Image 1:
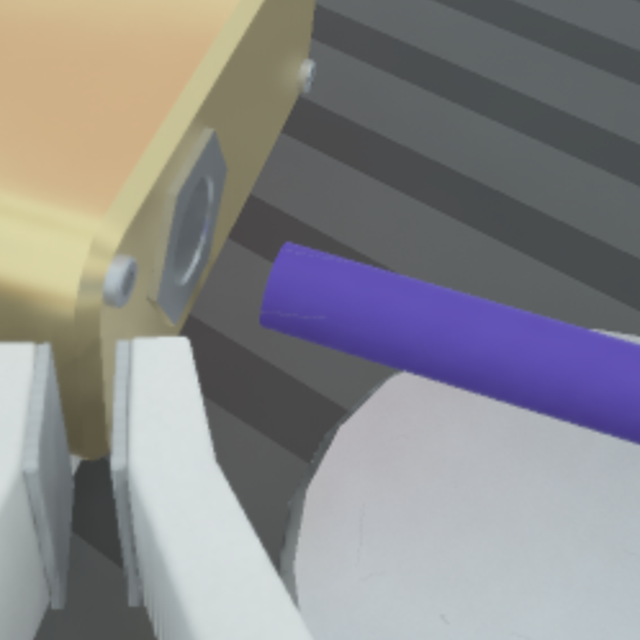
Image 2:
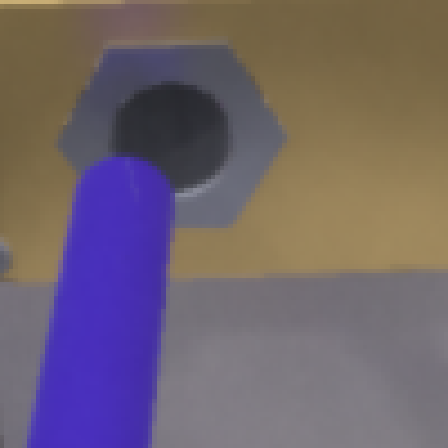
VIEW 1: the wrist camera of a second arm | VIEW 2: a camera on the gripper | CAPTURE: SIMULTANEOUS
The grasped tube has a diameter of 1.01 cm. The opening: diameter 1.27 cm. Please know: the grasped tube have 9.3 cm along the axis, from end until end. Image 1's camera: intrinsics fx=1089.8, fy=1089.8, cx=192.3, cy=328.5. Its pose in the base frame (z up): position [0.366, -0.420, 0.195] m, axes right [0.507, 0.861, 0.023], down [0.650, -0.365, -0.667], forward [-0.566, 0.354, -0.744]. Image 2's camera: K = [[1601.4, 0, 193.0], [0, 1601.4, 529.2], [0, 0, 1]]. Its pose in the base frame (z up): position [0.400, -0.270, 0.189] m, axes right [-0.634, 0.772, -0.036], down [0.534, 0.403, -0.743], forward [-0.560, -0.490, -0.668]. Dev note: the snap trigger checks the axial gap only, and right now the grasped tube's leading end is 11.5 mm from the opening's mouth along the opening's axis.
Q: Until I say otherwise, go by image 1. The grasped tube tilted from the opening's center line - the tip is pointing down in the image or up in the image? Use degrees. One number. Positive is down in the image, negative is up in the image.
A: -1
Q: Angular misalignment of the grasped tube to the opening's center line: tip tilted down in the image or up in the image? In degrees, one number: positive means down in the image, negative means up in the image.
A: -1
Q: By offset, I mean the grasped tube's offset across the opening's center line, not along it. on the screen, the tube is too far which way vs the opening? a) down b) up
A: a
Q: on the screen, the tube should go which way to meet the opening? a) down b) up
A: b
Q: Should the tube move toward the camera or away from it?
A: away
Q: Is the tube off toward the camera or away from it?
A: toward
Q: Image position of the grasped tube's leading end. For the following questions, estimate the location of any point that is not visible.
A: (275, 284)
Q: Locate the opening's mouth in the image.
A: (194, 231)
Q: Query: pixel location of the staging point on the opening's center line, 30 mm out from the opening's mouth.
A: (444, 298)
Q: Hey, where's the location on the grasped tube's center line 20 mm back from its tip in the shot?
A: (448, 336)
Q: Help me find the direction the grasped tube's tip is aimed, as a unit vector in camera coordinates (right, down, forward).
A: [-0.92, -0.29, 0.24]
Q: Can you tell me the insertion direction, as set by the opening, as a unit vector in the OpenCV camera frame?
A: [-0.94, -0.27, 0.21]
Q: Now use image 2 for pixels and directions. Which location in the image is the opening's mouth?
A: (171, 141)
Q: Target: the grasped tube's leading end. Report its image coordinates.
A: (124, 202)
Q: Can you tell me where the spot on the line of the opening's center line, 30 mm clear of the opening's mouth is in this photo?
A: (168, 302)
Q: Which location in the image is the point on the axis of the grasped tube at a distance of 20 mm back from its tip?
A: (108, 315)
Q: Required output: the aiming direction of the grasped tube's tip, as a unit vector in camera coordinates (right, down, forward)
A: [0.04, -0.66, 0.75]
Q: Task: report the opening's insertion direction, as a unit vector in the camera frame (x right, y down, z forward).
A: [0.00, -0.67, 0.74]
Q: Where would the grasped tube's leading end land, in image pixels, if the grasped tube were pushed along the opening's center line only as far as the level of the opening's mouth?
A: (127, 145)
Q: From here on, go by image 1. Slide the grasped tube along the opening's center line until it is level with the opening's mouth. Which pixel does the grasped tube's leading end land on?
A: (180, 258)
